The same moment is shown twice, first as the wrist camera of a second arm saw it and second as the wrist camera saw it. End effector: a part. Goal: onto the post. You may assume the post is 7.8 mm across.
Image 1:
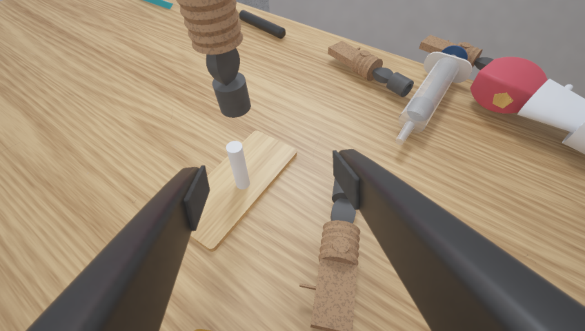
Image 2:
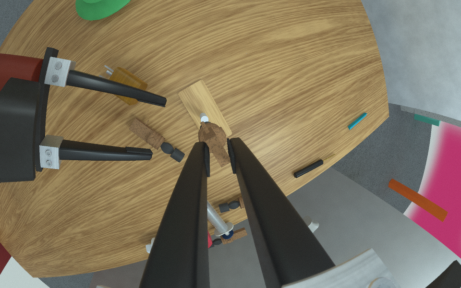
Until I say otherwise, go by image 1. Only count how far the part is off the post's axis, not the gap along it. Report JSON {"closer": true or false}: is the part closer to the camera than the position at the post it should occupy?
{"closer": false}

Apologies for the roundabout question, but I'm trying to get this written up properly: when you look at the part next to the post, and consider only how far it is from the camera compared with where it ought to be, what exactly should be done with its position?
Move it closer to the camera

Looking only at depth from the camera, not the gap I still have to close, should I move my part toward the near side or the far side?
Toward the near side.

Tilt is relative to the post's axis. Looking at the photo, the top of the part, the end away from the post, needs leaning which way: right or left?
right

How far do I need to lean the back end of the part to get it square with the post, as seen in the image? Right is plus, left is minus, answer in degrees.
3°

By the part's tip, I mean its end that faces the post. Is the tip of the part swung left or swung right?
It's swung right.

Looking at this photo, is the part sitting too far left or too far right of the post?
It's sitting too far right.
